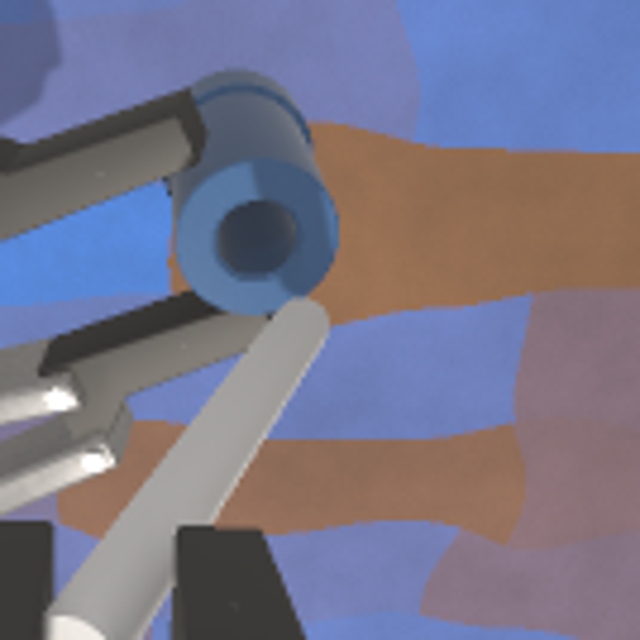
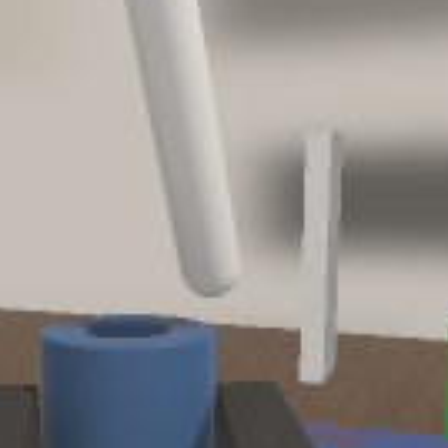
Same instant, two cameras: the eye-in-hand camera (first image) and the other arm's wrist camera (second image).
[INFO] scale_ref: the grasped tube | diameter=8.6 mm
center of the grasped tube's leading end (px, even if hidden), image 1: (307, 316)
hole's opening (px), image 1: (256, 240)
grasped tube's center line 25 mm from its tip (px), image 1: (263, 380)
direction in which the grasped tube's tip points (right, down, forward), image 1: [0.39, -0.45, 0.81]
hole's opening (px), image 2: (126, 328)
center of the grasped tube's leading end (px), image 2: (215, 293)
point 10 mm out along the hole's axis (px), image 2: (125, 259)
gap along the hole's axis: 5 mm
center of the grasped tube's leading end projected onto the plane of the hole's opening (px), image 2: (214, 324)
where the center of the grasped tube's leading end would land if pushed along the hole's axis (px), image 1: (303, 304)
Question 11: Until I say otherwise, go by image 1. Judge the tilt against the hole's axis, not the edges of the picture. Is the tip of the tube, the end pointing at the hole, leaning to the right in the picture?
Yes
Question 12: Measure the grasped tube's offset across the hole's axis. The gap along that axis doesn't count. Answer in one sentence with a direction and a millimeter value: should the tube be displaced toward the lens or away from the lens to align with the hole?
It should be displaced 13 mm toward the lens.
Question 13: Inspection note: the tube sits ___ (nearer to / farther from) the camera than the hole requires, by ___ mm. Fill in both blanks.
Farther from, 13 mm
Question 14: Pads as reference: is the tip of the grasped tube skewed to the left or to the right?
right
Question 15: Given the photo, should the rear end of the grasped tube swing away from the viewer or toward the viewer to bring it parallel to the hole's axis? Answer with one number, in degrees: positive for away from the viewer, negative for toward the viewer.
+10
